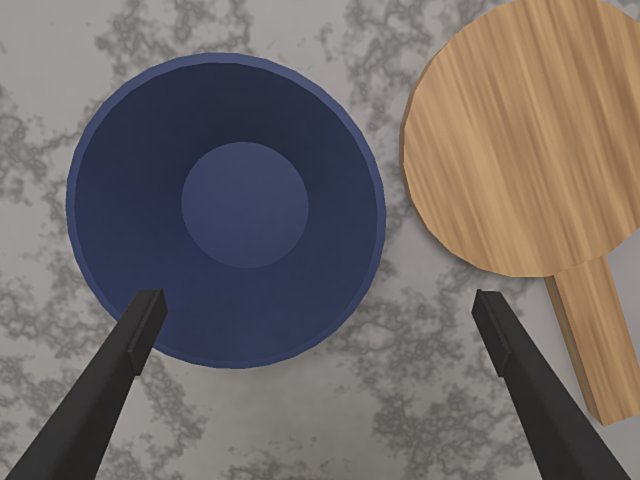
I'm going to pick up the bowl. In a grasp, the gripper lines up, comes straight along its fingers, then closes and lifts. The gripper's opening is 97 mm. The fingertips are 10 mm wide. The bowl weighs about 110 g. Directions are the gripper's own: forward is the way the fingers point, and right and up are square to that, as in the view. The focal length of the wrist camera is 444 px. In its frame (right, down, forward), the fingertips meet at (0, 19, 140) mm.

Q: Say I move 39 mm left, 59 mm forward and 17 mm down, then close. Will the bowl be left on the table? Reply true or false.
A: true
